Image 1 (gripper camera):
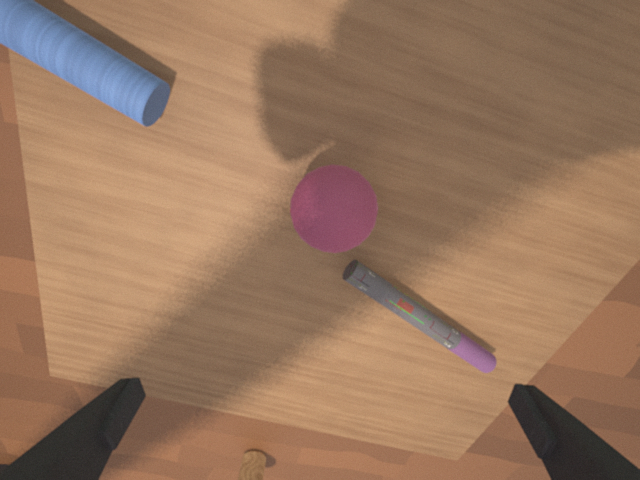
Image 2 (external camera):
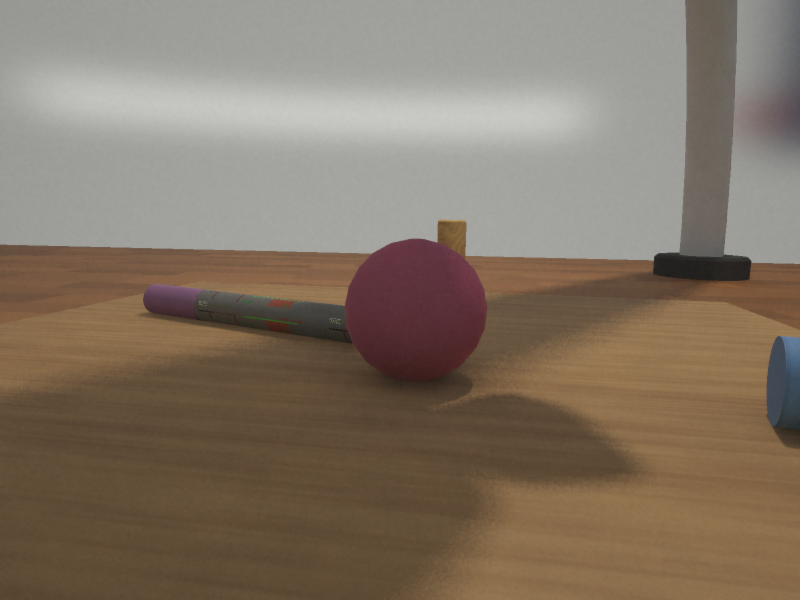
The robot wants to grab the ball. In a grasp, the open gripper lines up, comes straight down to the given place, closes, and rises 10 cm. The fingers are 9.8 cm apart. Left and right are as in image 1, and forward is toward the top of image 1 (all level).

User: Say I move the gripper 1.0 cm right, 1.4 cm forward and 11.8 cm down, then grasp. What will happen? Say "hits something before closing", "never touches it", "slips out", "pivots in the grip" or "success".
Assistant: success

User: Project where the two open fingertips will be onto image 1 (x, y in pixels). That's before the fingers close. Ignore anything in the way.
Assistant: [258, 192] and [428, 193]

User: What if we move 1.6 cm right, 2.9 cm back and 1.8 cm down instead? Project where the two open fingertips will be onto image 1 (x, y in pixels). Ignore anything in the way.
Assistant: [232, 397] and [505, 401]

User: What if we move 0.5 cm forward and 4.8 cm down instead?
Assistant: [202, 271] and [451, 274]

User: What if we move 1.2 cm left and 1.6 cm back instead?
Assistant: [118, 422] and [453, 428]

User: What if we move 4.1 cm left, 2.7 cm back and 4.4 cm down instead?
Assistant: [118, 339] and [344, 343]
